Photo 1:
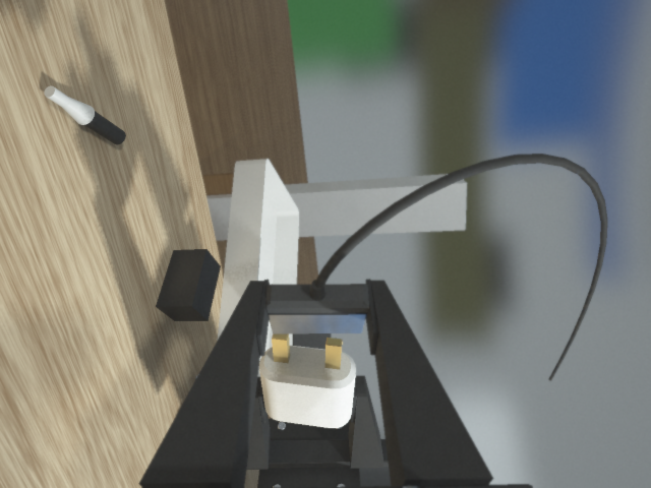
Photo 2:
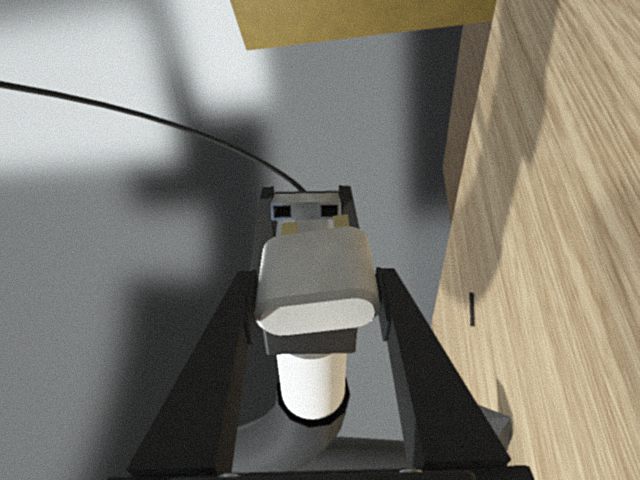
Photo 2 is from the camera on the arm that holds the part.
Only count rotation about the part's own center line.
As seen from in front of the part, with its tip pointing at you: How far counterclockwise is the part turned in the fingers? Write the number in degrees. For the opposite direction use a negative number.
-9
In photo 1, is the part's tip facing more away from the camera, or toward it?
toward
